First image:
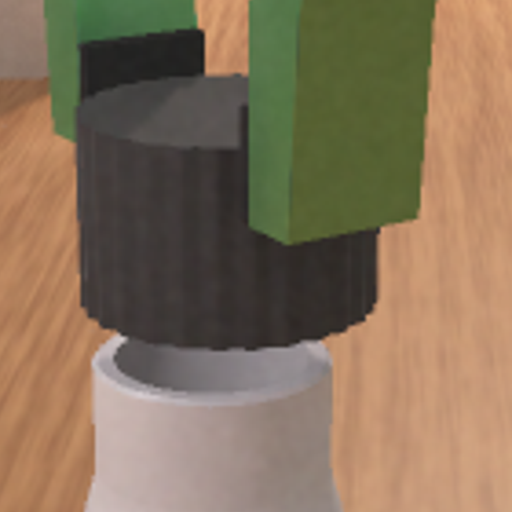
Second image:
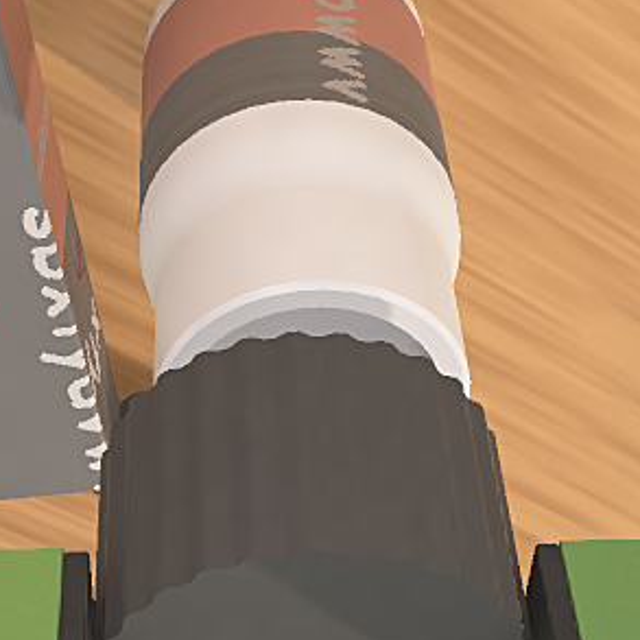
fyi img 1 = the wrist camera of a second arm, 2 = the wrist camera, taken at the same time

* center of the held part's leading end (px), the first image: (229, 297)
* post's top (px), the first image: (212, 355)
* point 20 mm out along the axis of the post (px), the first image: (210, 212)
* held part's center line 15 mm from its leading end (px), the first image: (228, 188)
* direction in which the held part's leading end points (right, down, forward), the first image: [0.01, 0.94, 0.33]
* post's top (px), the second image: (312, 404)
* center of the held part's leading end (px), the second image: (298, 476)
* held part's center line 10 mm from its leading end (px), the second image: (304, 555)
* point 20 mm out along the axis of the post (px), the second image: (325, 556)
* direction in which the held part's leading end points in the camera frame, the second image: [-0.03, -0.71, 0.70]
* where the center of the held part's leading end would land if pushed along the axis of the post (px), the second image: (294, 415)
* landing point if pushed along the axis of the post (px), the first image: (229, 357)
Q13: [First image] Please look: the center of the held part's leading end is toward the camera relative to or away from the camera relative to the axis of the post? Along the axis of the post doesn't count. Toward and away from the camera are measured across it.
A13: toward
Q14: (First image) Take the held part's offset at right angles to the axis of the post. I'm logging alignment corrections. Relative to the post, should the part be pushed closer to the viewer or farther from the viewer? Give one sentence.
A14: It should be pushed farther from the viewer.
